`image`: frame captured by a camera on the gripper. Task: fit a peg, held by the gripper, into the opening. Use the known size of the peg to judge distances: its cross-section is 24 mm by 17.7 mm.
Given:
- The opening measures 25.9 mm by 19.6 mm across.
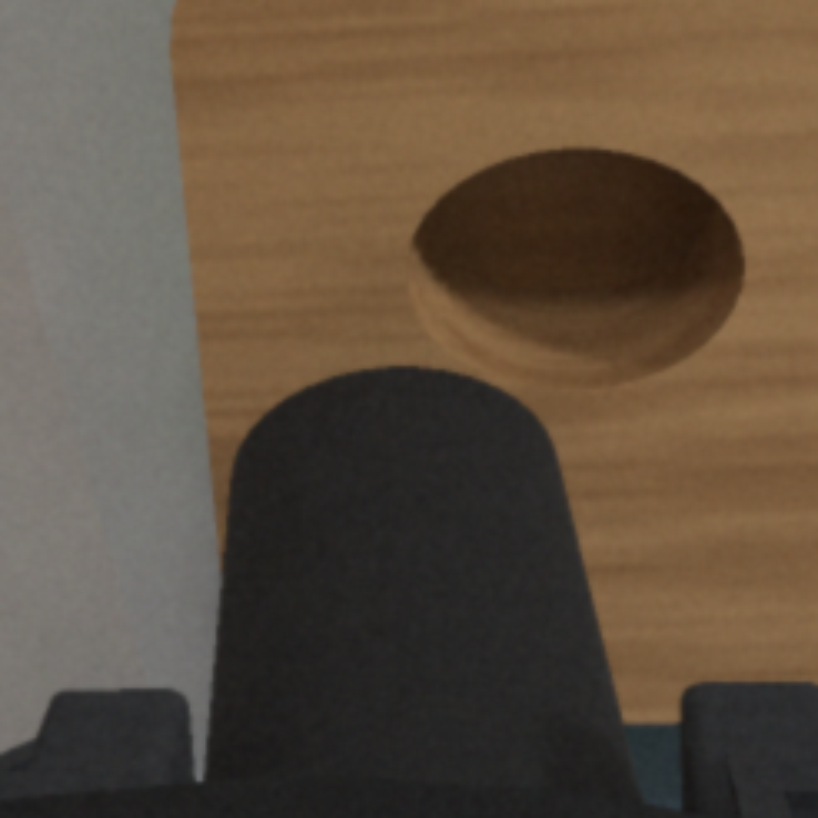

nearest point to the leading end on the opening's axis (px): [578, 318]
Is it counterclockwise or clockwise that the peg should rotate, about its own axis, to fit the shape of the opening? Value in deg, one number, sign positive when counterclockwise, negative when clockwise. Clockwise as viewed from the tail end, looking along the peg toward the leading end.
1.3
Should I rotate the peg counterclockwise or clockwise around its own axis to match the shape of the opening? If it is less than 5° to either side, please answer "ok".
ok
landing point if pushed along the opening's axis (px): [401, 415]
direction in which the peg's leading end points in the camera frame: [-0.04, -0.26, 0.97]
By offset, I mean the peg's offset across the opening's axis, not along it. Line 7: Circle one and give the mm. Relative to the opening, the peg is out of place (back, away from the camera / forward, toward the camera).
Back, away from the camera, 12 mm
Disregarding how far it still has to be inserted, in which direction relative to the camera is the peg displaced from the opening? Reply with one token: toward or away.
away
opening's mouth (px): [574, 270]
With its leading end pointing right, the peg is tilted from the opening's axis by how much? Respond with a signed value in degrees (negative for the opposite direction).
-5.2
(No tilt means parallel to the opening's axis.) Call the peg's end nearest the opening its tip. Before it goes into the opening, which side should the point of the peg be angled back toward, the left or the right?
It should be angled back toward the right.
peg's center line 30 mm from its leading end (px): [412, 708]
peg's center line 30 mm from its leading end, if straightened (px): [366, 701]
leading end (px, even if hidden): [394, 470]
